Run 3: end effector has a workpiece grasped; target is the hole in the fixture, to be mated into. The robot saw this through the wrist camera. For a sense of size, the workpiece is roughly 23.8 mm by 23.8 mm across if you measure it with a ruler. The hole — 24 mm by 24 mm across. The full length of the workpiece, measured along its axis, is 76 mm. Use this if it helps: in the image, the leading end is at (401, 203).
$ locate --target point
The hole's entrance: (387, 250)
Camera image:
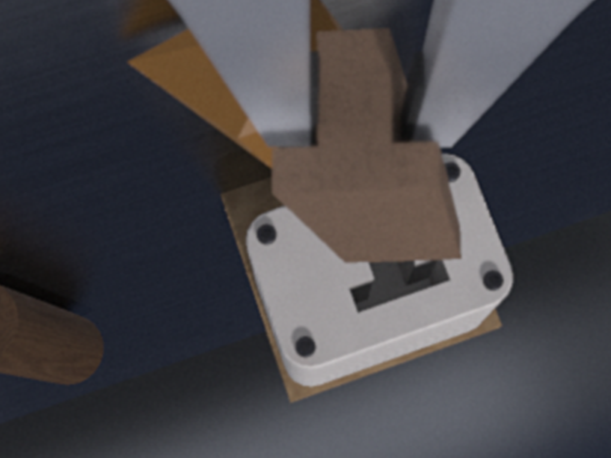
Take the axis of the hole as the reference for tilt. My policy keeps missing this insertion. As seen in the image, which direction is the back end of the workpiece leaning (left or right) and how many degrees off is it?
Left, 9 degrees
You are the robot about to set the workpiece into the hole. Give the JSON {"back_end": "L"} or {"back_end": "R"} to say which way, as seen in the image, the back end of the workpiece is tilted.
{"back_end": "L"}
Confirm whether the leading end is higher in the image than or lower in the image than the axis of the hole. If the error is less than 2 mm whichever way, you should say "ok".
ok
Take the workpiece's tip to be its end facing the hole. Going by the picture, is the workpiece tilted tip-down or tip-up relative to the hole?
tip-up
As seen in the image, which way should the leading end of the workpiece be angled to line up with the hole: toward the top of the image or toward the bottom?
bottom
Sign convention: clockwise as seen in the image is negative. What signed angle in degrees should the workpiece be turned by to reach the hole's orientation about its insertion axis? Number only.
19
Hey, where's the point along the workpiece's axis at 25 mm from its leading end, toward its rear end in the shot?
(389, 179)
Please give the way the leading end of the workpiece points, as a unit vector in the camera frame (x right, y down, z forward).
[0.11, 0.21, 0.97]
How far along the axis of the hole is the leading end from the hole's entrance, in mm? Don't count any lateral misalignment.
Can't tell exactly when looking along the axis: about 36 to 66 mm. A look from the side would help.
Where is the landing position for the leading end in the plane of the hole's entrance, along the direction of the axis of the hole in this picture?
(387, 251)
